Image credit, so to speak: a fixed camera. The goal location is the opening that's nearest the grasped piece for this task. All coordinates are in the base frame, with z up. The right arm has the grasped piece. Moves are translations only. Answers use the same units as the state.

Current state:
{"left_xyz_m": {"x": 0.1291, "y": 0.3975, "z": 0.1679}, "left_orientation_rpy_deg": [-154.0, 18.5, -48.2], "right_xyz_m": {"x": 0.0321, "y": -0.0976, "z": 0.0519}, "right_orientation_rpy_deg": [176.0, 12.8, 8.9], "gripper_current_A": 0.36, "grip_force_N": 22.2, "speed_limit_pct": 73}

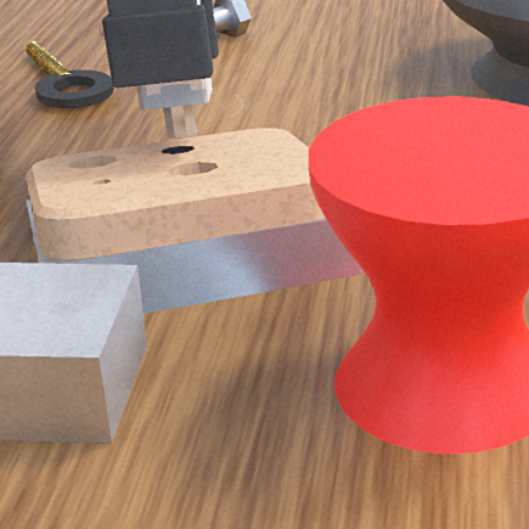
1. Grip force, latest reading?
22.2 N
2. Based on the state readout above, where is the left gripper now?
{"x": 0.1291, "y": 0.3975, "z": 0.1679}
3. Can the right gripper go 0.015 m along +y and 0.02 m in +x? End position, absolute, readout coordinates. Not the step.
{"x": 0.0521, "y": -0.0826, "z": 0.0519}
